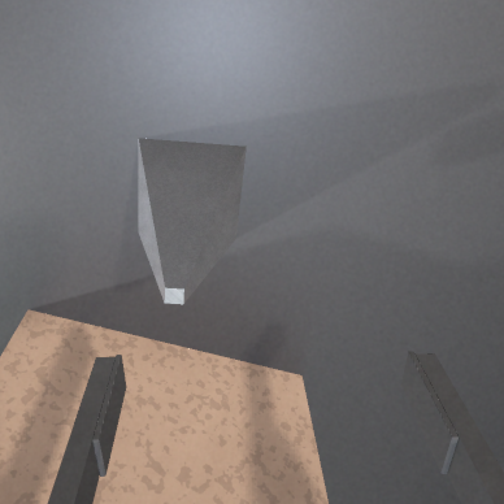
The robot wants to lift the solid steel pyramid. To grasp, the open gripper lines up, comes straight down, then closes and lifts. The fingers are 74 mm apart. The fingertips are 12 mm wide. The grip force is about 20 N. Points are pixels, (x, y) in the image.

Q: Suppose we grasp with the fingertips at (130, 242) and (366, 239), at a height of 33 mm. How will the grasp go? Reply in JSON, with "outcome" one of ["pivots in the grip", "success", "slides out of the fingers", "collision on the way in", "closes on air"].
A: {"outcome": "success"}
